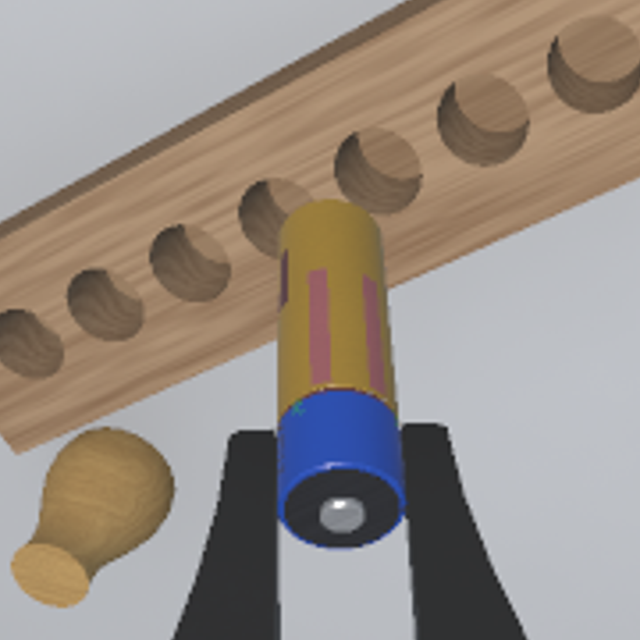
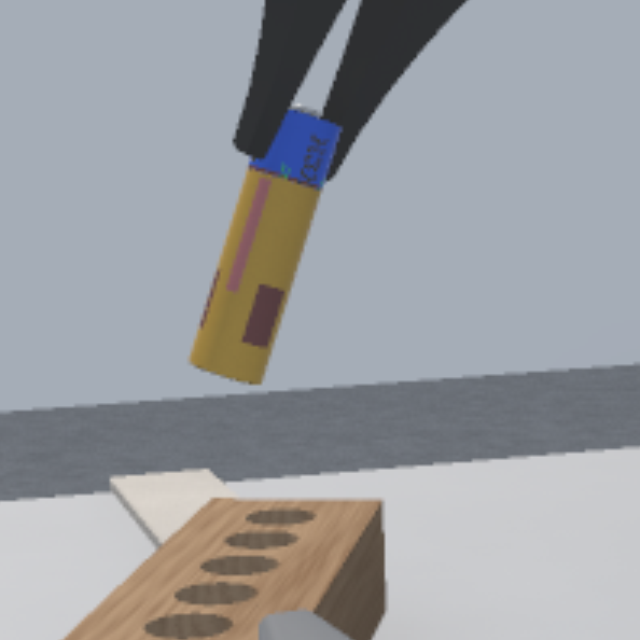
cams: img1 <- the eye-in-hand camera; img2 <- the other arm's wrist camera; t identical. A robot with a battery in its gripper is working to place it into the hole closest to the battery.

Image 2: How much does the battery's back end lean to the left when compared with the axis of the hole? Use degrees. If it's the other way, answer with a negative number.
-19.5

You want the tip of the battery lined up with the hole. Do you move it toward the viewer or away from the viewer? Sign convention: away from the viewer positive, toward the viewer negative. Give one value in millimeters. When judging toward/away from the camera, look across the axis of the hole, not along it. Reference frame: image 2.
-3.0

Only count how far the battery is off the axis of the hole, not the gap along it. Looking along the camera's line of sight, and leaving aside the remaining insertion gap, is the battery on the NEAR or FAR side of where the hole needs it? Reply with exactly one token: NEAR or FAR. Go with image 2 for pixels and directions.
FAR

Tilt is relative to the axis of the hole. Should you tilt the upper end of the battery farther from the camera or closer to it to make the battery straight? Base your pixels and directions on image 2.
closer

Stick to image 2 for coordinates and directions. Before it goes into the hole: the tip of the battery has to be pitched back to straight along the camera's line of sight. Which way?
Away from the lens

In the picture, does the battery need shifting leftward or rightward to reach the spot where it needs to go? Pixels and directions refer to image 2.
It needs shifting rightward.

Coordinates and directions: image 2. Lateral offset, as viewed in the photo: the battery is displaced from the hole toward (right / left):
Left

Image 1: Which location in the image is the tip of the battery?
[330, 241]

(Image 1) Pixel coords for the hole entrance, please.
[377, 172]

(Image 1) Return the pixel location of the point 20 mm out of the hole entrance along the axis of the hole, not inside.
[349, 218]

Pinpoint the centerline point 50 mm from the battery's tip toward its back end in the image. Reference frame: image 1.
[342, 510]

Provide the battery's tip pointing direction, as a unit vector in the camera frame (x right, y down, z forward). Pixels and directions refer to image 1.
[-0.10, -0.72, 0.69]

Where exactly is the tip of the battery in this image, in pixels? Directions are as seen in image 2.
[224, 373]

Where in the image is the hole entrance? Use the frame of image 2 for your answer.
[240, 565]

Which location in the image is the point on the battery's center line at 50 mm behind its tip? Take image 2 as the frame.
[304, 114]

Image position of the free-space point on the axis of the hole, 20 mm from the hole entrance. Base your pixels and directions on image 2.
[235, 458]

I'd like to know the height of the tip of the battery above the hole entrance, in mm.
35.5 mm

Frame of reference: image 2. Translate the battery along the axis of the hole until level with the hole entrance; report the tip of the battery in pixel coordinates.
[232, 561]

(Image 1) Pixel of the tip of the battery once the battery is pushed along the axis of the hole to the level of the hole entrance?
[385, 154]

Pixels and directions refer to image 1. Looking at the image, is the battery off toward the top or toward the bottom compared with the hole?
It's off toward the top of the image.

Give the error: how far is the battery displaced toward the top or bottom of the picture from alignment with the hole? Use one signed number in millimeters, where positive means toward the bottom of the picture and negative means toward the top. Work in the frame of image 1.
-3.0 mm
